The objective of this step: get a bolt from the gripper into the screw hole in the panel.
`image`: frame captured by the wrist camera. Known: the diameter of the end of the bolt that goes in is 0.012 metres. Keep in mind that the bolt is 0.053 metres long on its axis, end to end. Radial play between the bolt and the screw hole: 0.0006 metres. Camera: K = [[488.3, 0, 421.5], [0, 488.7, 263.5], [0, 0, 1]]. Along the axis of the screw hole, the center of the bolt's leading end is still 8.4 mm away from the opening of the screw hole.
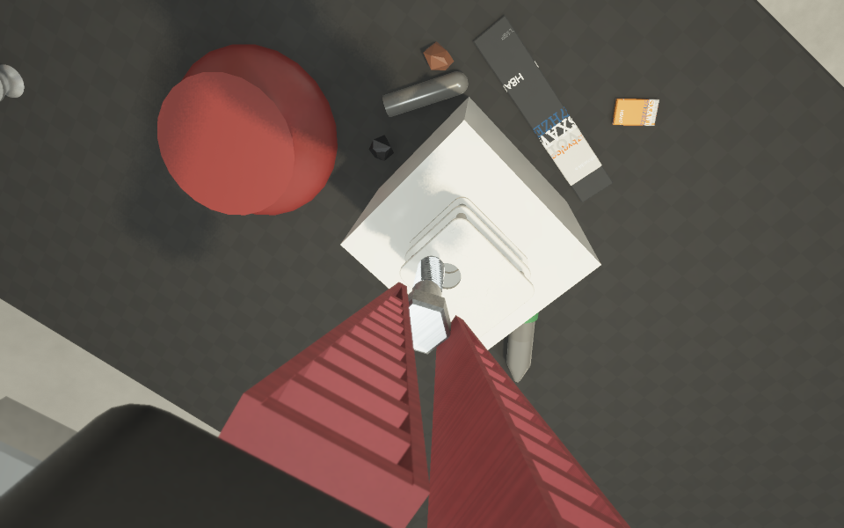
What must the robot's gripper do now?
Tilt the bolt's tail end 2 degrees further from the camera, pivoting on its tip. Shift the bolt 7.3 mm to the right and 6.9 mm further from the camera. Then guide it straight in.
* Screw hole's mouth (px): [446, 276]
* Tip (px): [431, 267]
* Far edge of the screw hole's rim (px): [444, 289]
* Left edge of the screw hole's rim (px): [432, 273]
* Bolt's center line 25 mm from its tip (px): [426, 292]
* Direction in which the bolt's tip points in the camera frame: [0.09, -0.38, 0.92]
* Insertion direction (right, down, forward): [0.11, -0.41, 0.91]
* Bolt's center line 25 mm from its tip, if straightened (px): [425, 294]
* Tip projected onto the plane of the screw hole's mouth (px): [433, 260]
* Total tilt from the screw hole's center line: 2 degrees
